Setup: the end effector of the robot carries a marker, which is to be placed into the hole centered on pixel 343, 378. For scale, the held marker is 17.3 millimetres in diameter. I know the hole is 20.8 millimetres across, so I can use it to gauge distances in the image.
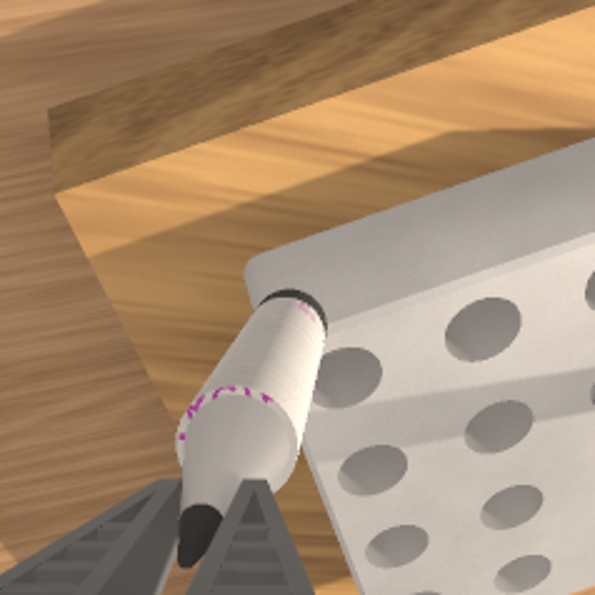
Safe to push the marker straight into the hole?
Not yet. Swing the marker's back end 7° right and 31° away from the camera, pivoting on its leading end. Move the marker 7.9 mm right and 27.1 mm away from the camera. Then slide it straight in.
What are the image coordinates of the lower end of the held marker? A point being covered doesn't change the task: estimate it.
[290, 325]
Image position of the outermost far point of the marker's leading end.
[299, 356]
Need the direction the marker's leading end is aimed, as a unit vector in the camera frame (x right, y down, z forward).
[0.04, -0.30, 0.95]
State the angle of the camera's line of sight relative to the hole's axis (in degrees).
43°
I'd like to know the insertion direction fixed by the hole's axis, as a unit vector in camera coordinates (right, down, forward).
[-0.23, -0.70, 0.68]
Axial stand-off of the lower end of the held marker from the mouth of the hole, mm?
5.5 mm
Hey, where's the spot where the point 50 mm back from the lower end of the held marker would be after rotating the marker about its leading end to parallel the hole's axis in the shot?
[340, 477]
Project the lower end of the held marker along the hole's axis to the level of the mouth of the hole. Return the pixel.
[285, 311]
